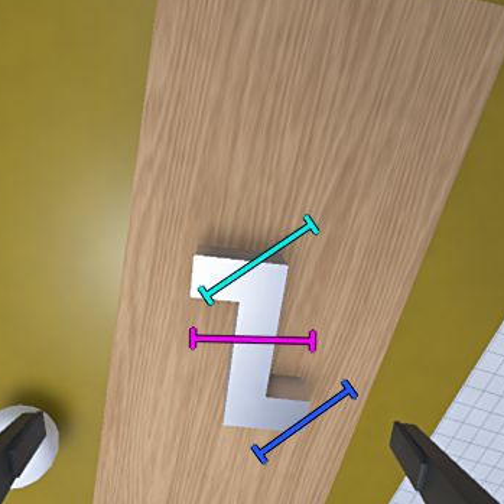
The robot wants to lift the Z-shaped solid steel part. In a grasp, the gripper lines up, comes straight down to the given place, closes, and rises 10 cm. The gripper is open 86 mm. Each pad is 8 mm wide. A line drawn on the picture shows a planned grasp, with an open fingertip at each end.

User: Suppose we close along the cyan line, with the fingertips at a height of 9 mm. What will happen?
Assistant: It swings in the fingers, since they grip too far from its center of mass.
